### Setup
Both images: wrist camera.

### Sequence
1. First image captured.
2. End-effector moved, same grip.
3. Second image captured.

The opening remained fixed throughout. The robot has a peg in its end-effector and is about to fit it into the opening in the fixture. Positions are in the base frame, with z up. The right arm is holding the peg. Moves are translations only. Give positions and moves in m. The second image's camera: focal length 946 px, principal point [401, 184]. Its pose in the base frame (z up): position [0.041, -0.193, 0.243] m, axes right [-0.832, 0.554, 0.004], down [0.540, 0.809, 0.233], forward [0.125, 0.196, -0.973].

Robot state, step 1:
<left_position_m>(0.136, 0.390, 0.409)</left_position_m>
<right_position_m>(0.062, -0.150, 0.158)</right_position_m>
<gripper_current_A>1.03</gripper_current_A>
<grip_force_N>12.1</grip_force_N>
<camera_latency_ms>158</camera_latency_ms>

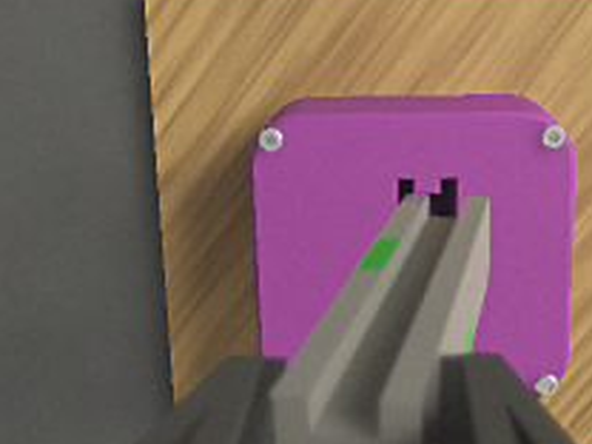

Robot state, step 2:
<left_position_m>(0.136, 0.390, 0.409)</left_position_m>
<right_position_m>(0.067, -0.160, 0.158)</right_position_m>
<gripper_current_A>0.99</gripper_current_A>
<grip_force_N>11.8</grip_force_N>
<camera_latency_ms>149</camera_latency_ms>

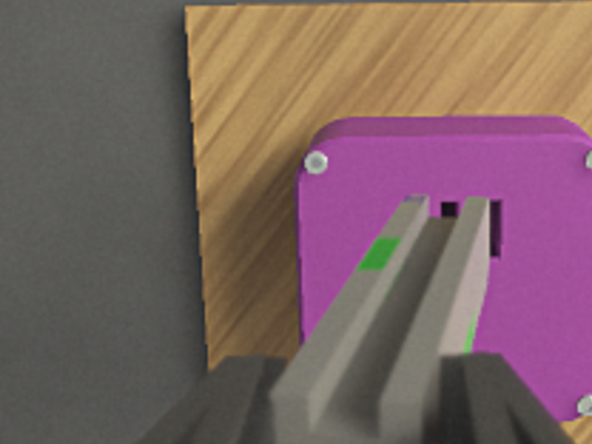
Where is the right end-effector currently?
(0.067, -0.160, 0.158)

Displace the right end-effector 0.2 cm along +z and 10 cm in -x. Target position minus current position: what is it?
(-0.100, 0.000, 0.002)
